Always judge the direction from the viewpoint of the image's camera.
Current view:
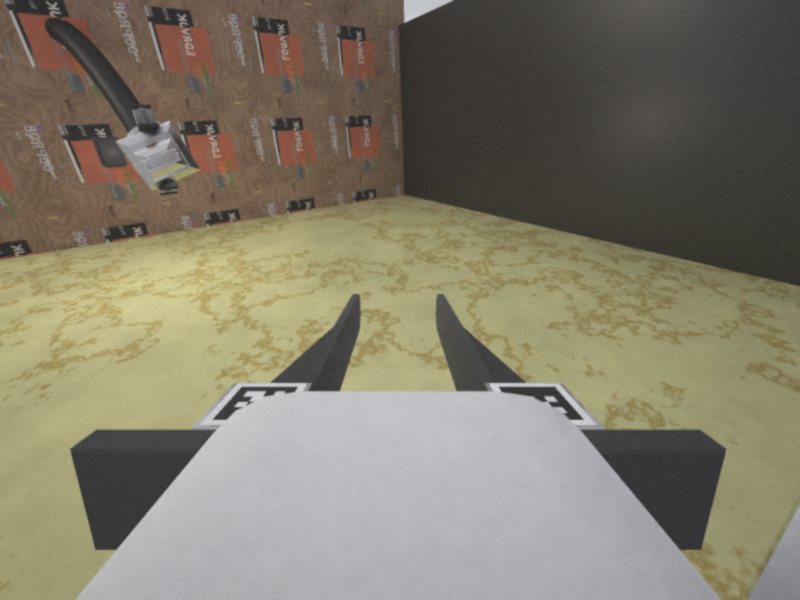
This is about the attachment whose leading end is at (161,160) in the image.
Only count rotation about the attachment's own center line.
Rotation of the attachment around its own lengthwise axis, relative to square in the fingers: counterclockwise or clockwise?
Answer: counterclockwise
